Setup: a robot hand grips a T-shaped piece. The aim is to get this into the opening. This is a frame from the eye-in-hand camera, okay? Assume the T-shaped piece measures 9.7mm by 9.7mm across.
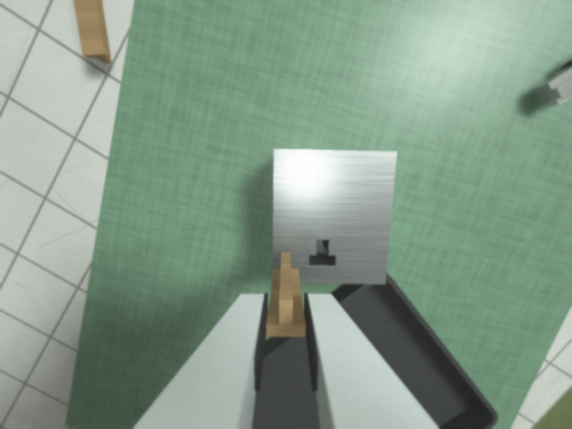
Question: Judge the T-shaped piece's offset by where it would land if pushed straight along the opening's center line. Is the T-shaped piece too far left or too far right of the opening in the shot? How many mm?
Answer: Left, 15.5 mm

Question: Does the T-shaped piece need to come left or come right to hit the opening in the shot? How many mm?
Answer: Right, 15.5 mm
